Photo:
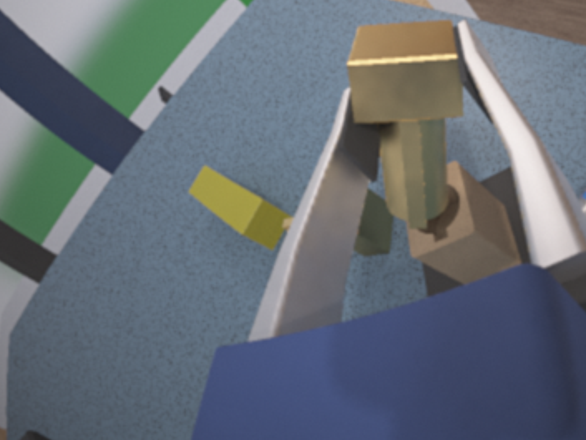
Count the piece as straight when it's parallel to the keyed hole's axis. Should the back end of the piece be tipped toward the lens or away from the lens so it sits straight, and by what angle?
Away from the lens, 4°

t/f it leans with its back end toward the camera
true

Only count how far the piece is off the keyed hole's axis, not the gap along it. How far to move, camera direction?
7.4 mm away from the camera.

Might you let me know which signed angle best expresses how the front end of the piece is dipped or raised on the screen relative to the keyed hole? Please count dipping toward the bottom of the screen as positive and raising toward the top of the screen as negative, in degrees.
+35°

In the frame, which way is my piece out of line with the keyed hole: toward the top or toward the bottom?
bottom

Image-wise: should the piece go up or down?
Up

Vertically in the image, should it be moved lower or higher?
Higher
